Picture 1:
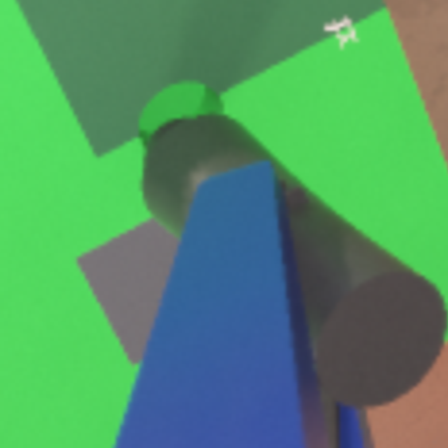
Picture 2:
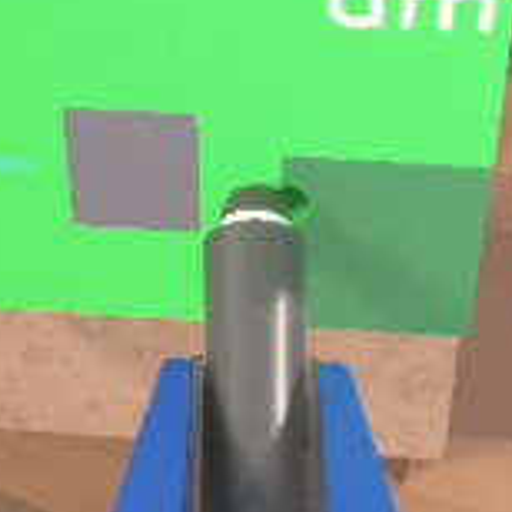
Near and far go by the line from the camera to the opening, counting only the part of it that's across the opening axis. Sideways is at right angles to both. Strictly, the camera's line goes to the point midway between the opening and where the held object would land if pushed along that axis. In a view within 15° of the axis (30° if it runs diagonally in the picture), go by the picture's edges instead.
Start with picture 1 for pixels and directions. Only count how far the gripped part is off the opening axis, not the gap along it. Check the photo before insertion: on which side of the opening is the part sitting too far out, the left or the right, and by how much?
The left, 1.8 mm
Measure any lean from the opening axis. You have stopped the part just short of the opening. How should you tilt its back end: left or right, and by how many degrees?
Left, 8°
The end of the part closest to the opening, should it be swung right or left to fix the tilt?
It should be swung right.
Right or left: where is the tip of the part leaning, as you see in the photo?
left
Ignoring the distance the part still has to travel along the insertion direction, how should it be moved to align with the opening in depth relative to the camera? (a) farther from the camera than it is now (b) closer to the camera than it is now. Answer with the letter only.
b
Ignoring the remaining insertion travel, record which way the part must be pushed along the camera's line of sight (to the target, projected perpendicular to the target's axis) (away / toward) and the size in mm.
Toward, 1.5 mm
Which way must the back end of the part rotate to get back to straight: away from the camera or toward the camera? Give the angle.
Away from the camera, 2°
